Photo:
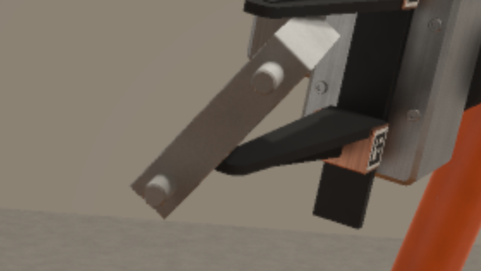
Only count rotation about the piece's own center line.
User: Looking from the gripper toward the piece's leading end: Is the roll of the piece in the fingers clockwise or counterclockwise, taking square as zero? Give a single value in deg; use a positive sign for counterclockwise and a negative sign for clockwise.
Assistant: 32
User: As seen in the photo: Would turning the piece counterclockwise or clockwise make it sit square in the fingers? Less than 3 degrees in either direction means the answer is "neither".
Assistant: counterclockwise
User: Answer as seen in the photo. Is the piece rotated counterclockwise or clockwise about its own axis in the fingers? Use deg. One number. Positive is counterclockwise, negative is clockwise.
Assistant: -32
